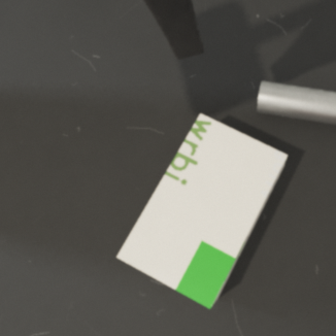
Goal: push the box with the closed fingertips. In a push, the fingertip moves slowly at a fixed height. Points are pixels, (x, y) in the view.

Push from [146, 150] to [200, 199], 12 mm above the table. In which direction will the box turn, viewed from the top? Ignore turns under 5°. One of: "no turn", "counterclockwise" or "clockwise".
no turn
